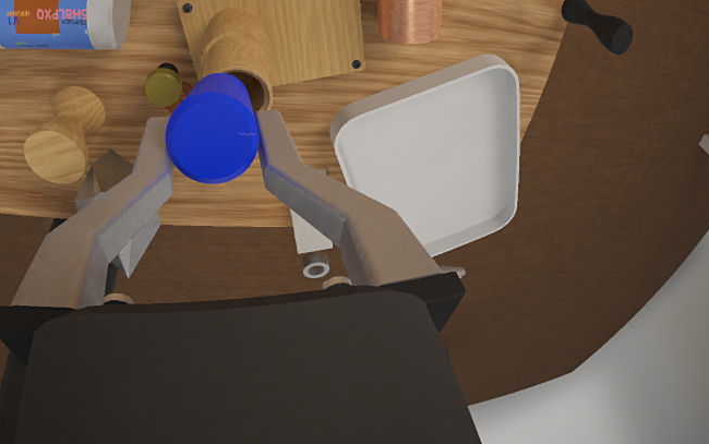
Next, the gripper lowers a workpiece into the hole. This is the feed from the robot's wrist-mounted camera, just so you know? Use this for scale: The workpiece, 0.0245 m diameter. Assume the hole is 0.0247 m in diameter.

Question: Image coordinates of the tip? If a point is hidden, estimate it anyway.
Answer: [220, 101]

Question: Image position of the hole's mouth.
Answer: [236, 99]

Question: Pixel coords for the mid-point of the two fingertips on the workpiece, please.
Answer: [214, 126]

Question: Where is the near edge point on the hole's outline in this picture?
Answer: [237, 74]

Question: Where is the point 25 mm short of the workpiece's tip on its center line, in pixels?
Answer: [217, 111]

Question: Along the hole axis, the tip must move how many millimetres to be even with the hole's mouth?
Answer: 5 mm

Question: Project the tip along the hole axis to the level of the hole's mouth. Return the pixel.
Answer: [220, 94]

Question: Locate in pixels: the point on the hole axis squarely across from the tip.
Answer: [236, 106]

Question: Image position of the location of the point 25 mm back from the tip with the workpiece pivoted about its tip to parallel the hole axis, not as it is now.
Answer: [218, 136]

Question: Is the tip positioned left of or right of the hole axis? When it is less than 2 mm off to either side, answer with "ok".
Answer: Left

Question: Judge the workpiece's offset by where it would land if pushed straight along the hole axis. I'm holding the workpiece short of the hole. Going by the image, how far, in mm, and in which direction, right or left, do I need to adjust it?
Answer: 7 mm, right

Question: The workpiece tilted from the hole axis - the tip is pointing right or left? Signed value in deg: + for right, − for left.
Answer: 1

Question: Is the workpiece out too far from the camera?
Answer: No

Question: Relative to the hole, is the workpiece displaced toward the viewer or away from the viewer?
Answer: Toward the viewer

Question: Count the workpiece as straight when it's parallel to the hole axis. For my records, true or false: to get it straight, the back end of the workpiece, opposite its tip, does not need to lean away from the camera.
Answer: False

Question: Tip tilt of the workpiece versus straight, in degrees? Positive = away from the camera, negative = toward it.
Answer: +23°
